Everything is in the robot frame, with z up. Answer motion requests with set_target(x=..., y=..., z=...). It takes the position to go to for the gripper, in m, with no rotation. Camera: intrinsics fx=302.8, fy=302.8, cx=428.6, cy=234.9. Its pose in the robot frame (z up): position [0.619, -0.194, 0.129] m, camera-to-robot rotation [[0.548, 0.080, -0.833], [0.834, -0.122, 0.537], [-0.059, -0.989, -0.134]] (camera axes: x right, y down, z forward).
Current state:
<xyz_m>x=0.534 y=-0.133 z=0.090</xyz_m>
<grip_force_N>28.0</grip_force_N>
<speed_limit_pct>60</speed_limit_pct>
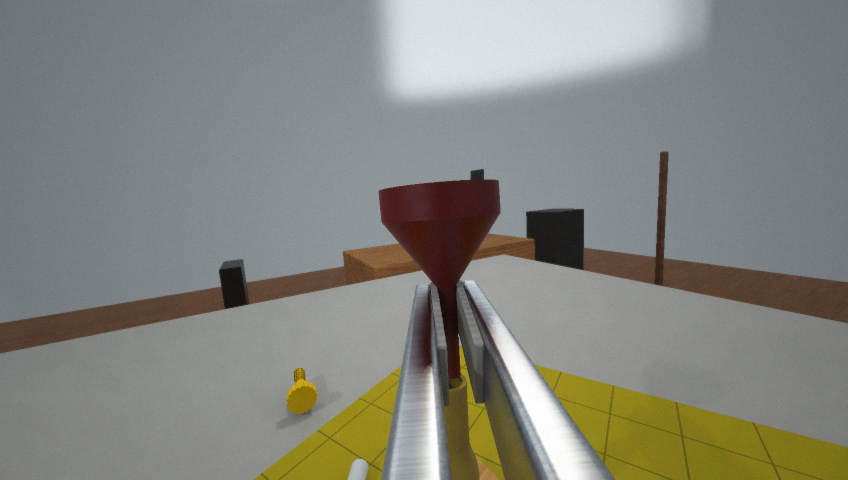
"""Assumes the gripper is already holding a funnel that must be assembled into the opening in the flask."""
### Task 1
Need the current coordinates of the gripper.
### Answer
x=0.534 y=-0.133 z=0.090
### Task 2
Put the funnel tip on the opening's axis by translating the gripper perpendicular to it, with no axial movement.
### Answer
set_target(x=0.532, y=-0.133, z=0.090)
